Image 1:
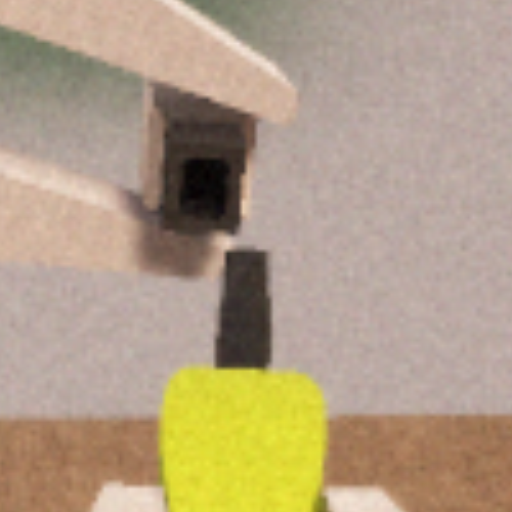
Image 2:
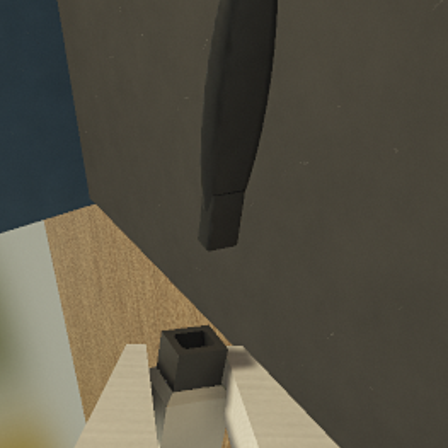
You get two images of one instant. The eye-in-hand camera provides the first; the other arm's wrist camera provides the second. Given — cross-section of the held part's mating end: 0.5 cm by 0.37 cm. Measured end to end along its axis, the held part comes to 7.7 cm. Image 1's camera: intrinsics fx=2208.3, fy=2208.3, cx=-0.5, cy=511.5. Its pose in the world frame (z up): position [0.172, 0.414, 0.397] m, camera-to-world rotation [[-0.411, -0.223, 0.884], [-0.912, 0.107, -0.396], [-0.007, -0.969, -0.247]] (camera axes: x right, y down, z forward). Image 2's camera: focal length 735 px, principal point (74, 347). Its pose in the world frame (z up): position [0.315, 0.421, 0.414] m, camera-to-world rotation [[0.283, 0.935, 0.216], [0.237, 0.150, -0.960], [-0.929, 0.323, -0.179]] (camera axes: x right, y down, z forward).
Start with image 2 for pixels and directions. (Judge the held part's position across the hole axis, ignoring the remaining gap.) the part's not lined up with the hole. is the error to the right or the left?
to the right
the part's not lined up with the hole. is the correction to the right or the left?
to the left
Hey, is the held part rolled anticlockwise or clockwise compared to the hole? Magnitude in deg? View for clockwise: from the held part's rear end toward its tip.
1 degree anticlockwise
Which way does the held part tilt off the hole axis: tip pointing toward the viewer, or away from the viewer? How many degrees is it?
7 degrees away
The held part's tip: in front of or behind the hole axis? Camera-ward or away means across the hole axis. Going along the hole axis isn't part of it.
behind
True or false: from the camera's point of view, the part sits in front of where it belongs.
False
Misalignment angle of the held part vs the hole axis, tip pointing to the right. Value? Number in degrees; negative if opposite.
2
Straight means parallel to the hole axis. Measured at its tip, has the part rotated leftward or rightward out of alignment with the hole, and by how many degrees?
Rightward, 2°
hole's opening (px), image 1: (204, 188)
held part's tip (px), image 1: (245, 277)
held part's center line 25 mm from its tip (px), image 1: (242, 365)
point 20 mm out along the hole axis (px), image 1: (216, 266)
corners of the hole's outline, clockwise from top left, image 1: (183, 157), (230, 160), (224, 219), (178, 217)
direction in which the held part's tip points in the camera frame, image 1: [0.11, -0.35, 0.93]
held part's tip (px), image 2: (217, 242)
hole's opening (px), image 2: (194, 339)
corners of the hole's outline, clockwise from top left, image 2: (172, 334), (204, 330), (216, 344), (183, 349)
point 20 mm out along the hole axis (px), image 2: (214, 219)
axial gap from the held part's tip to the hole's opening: 15 mm
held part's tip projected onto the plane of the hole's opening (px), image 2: (202, 327)
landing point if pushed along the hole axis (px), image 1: (234, 220)
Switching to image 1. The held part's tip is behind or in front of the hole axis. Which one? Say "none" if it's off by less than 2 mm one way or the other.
behind
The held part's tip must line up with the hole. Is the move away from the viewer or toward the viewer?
toward
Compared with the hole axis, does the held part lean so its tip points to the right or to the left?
right
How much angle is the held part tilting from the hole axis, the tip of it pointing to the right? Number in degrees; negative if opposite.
3
